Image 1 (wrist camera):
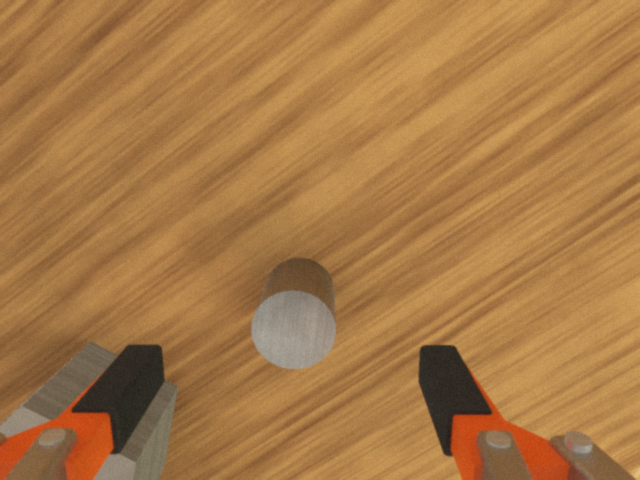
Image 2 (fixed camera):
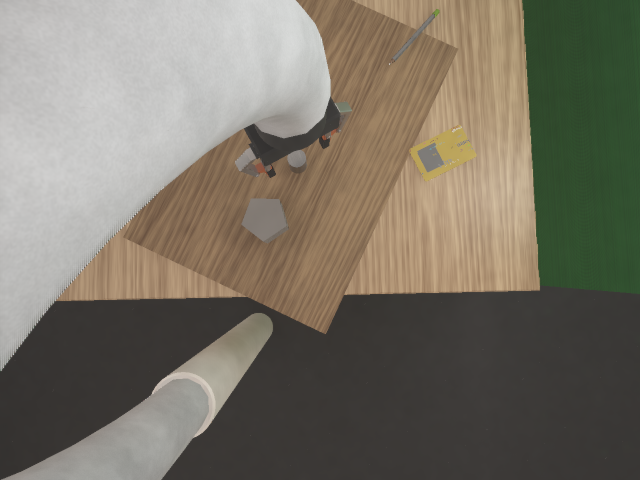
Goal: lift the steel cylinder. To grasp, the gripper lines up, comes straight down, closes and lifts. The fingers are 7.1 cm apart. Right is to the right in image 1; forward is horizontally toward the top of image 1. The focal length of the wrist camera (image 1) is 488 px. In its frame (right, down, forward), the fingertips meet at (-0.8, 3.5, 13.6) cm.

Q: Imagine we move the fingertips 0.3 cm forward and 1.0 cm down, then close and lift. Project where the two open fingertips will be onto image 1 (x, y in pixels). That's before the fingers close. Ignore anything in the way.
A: (173, 339) and (412, 340)

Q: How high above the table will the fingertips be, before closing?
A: 3.8 cm

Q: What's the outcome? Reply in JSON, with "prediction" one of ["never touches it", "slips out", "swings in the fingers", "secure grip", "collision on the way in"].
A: {"prediction": "never touches it"}

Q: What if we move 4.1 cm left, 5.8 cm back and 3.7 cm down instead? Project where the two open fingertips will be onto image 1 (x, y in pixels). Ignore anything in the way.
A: (99, 454) and (284, 455)

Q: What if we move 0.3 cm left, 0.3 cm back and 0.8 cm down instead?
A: (164, 360) and (404, 360)

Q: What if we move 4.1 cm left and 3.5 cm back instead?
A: (34, 468) and (272, 470)
